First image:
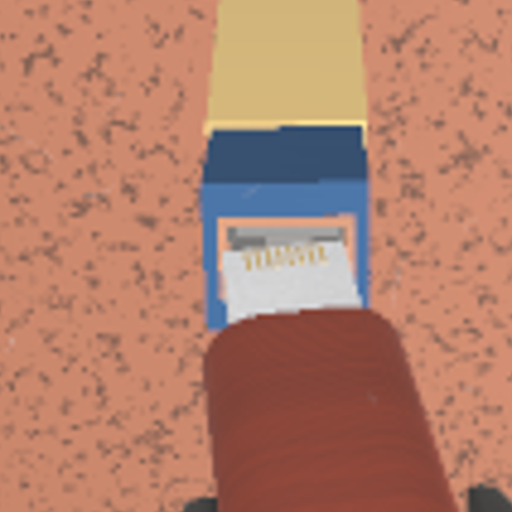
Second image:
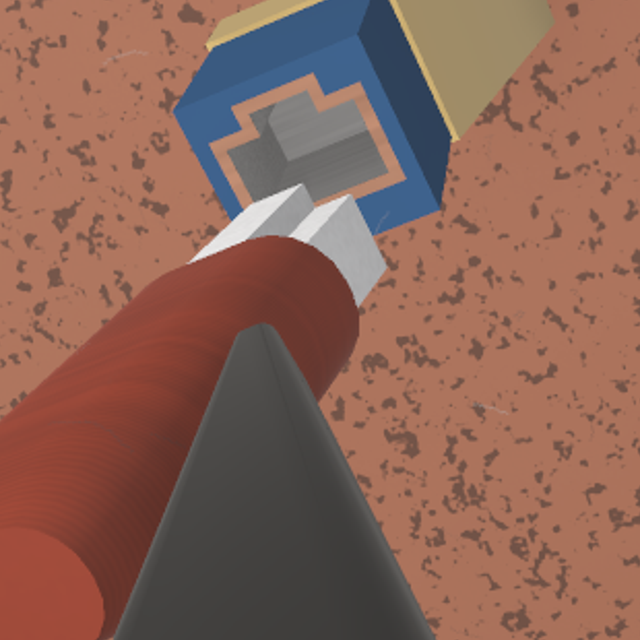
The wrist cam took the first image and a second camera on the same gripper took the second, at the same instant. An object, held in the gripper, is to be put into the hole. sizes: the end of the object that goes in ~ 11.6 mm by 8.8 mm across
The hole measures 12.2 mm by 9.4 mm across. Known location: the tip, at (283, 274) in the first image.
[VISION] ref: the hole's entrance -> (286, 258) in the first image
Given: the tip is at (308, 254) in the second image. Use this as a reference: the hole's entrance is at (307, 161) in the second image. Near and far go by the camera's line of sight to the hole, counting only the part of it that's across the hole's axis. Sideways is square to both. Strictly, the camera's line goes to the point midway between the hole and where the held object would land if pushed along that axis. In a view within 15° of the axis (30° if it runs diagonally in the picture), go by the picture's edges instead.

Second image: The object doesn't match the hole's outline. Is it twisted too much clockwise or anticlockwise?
anticlockwise
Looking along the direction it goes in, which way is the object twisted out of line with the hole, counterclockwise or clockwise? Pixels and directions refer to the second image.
It's twisted 2° counterclockwise out of line.
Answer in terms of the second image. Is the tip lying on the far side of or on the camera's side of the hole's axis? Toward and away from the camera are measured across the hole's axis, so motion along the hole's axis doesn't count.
far side
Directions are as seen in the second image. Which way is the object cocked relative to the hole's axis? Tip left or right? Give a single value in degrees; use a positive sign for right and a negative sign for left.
10
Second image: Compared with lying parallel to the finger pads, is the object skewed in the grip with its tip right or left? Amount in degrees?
right, 7°
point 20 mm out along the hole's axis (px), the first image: (284, 343)
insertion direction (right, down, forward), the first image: [-0.01, -0.41, 0.91]
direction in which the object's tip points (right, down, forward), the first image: [-0.13, -0.52, 0.85]
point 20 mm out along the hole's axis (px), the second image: (272, 255)
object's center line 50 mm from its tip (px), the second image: (29, 571)
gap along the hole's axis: 12 mm
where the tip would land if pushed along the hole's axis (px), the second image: (326, 196)
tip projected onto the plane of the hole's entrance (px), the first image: (285, 226)
